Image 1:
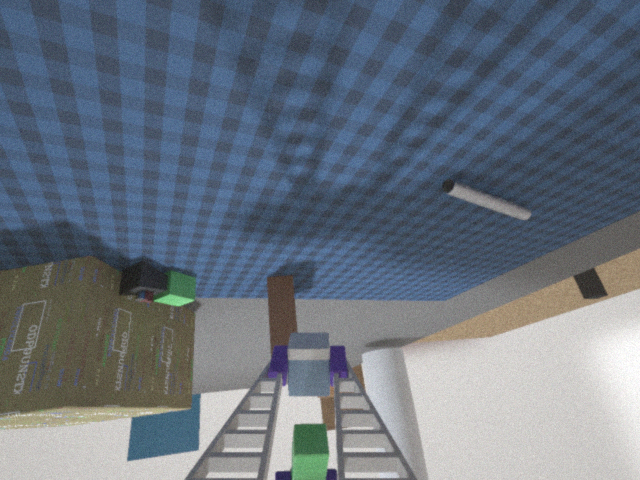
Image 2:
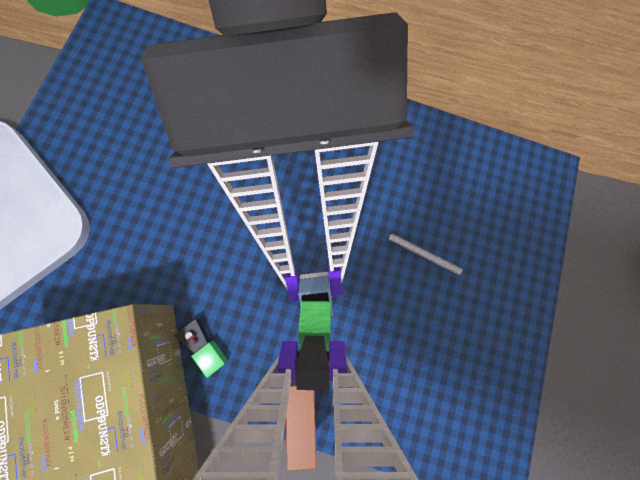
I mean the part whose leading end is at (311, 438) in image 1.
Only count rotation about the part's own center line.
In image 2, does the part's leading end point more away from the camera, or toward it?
Away

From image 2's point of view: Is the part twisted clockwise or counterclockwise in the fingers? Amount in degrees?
0 degrees
